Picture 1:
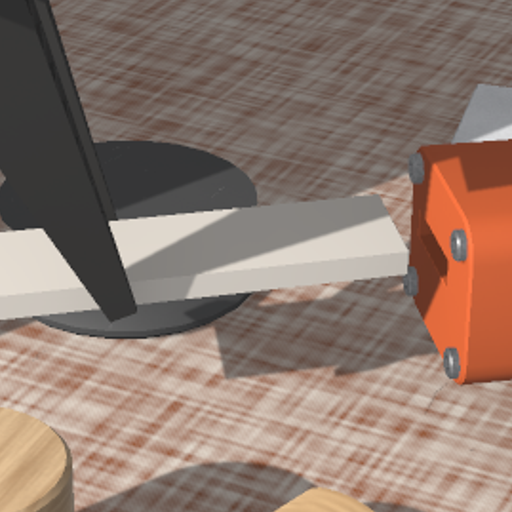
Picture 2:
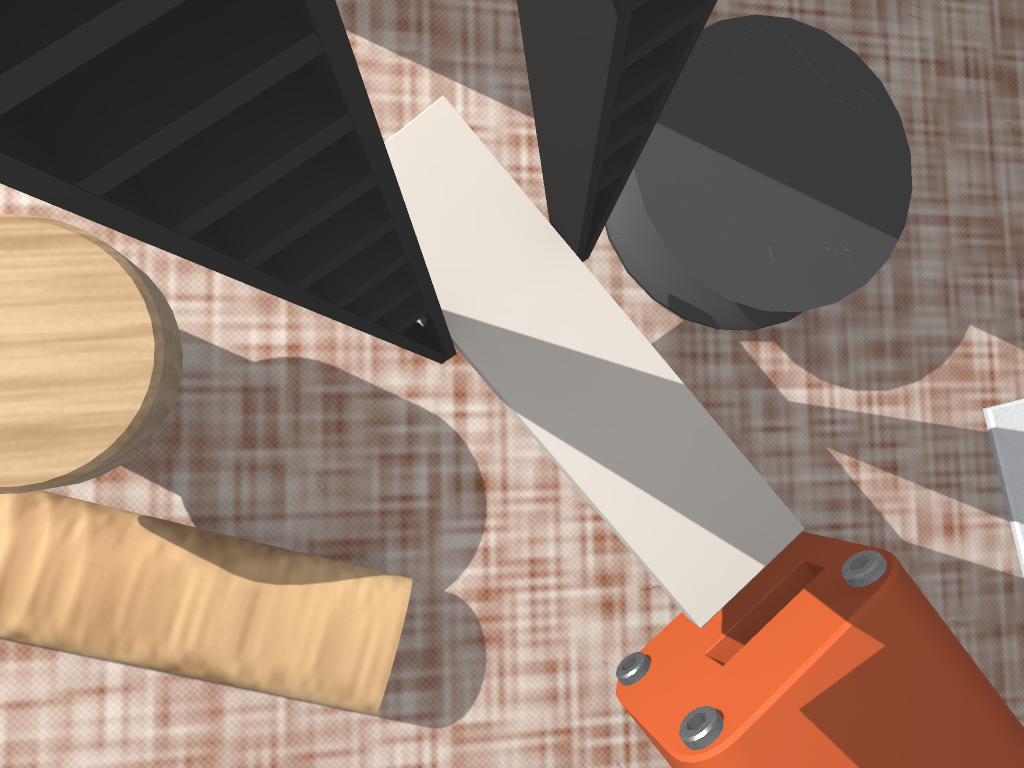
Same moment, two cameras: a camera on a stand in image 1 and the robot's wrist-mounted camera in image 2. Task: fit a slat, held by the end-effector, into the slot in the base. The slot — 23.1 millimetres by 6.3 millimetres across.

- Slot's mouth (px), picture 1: x=432, y=248
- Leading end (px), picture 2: x=746, y=574
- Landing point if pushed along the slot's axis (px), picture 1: x=433, y=230
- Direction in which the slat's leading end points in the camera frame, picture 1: [0.95, -0.11, 0.28]
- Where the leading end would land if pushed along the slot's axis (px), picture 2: x=778, y=616
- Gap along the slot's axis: 8.6 mm
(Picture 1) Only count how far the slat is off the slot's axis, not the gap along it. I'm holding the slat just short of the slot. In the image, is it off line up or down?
up
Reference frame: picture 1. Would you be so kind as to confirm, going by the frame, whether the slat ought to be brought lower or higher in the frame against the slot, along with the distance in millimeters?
Lower, 3.7 mm
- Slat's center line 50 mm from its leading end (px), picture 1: x=152, y=259
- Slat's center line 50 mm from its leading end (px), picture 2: x=539, y=330
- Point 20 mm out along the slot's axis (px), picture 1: x=338, y=255
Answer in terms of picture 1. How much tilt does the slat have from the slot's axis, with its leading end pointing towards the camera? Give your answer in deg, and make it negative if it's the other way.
-2
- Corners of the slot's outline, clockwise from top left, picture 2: x=705, y=653, x=802, y=560, x=825, y=566, x=723, y=665
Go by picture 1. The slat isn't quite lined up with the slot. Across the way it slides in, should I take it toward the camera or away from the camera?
away
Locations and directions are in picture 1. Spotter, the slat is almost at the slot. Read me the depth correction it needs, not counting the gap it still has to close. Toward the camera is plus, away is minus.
-2.1 mm
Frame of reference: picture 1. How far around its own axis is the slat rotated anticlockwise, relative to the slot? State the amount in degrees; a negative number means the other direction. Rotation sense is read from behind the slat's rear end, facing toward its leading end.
-4
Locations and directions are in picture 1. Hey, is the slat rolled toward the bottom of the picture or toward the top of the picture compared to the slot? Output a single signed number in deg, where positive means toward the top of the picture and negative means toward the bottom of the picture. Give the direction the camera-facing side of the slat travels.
-4
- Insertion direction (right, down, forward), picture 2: [0.61, 0.79, 0.06]
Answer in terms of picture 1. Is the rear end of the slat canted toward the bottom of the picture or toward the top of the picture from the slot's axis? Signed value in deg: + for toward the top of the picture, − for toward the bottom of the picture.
-1
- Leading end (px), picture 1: x=393, y=233
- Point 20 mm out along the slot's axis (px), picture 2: x=690, y=514
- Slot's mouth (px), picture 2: x=764, y=610
